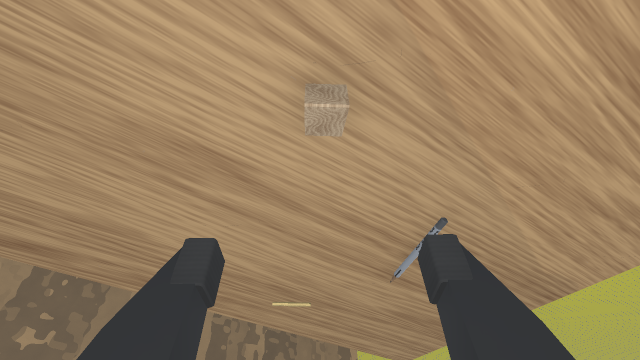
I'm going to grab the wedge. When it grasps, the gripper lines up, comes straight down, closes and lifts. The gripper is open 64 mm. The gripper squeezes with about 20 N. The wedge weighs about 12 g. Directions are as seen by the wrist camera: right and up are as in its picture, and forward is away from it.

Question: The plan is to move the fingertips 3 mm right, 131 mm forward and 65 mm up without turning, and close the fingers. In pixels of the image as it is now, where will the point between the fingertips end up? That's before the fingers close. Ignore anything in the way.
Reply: [324, 121]

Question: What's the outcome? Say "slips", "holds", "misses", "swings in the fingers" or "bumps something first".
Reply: holds

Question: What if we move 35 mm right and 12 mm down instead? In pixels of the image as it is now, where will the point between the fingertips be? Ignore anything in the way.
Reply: [428, 287]

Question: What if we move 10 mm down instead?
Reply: [321, 279]

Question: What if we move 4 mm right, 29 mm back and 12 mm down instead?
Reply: [337, 326]

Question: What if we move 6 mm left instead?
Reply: [301, 248]
